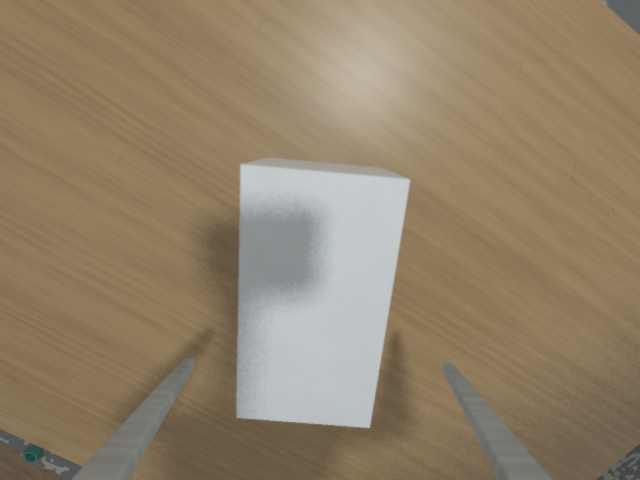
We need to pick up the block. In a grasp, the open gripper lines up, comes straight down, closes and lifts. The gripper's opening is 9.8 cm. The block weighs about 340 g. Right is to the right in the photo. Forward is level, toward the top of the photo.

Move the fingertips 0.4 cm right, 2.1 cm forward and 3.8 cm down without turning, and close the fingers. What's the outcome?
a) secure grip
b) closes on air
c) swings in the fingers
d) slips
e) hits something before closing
a
